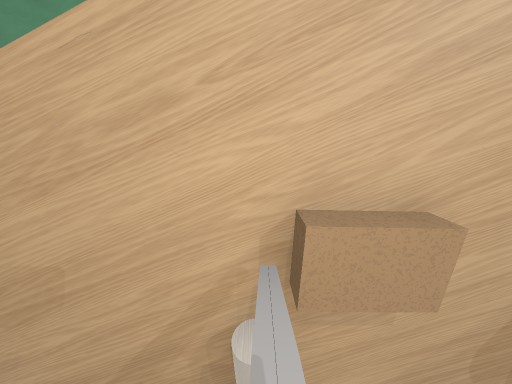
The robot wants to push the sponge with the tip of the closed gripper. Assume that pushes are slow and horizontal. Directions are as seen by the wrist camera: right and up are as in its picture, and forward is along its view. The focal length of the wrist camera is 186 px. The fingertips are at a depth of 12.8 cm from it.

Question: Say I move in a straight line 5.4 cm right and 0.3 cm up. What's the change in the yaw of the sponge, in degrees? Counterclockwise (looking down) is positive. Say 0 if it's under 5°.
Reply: 0
